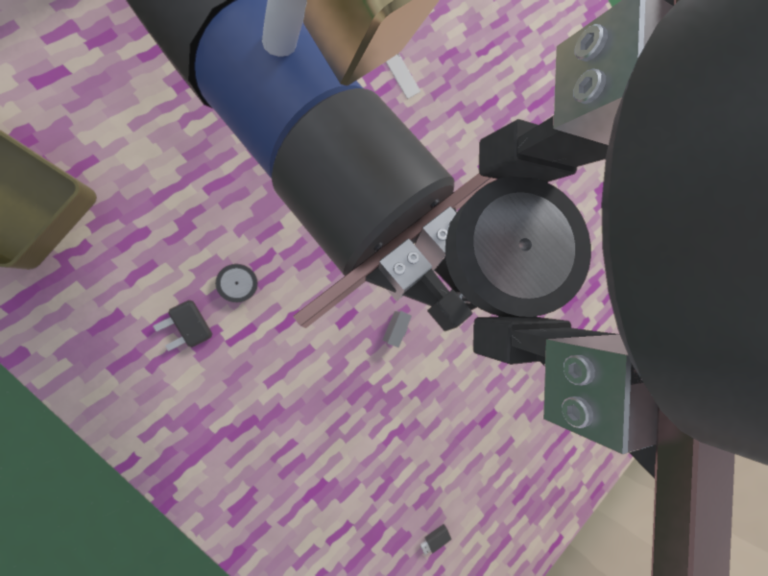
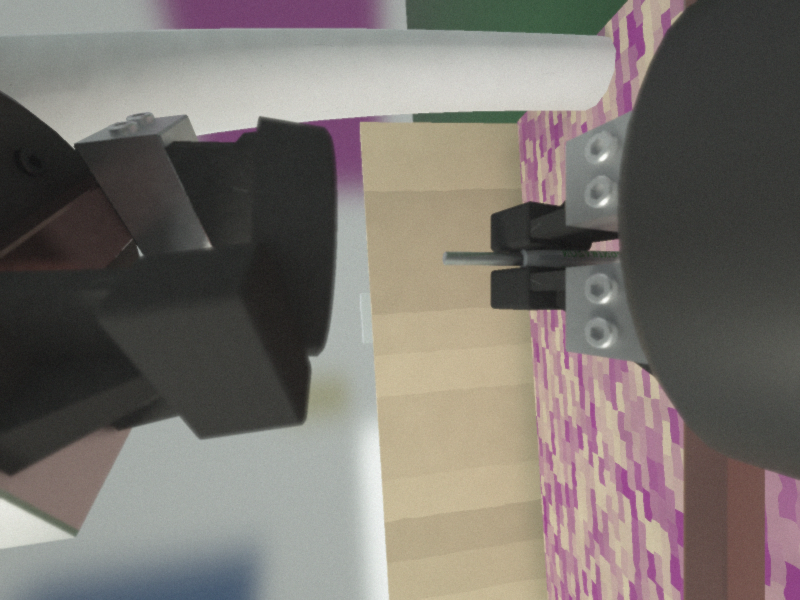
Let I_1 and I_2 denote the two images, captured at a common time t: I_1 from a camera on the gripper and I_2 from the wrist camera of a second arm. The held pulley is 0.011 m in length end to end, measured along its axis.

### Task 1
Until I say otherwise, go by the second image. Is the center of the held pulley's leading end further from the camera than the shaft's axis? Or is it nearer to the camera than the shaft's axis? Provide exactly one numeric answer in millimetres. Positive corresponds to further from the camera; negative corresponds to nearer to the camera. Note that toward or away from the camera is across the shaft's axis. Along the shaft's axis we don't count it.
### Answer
-21.1
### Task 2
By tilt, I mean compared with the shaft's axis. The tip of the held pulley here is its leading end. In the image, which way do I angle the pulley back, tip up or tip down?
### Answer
Tip up
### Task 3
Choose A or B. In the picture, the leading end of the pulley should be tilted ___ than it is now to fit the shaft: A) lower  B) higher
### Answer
B
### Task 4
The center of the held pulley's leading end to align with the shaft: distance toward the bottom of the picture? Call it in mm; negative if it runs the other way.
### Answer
2.2
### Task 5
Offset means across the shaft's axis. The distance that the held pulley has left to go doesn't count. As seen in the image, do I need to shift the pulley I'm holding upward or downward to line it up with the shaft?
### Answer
downward
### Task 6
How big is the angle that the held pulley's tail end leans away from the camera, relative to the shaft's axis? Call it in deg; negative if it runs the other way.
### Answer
-11
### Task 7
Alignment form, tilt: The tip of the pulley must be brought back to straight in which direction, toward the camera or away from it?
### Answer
The tip must be brought back 11° toward the camera.
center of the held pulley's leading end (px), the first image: [507, 252]
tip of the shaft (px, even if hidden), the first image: [489, 301]
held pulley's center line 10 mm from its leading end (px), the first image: [524, 245]
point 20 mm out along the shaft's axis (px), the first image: [522, 304]
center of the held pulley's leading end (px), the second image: [321, 246]
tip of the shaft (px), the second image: [444, 258]
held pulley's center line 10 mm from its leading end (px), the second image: [264, 243]
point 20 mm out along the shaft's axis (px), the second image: [365, 257]
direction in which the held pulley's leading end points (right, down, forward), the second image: [0.95, 0.02, 0.32]
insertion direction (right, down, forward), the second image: [0.99, -0.01, 0.14]
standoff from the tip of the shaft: 29.1 mm
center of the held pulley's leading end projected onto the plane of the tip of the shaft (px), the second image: [471, 248]
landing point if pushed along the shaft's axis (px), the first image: [462, 258]
